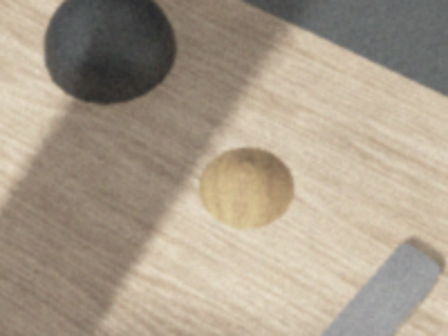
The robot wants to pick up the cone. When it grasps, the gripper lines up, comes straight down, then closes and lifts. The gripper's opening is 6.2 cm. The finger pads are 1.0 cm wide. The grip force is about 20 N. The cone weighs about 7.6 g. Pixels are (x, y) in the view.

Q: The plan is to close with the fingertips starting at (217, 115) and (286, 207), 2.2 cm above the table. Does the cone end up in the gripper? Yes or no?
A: No
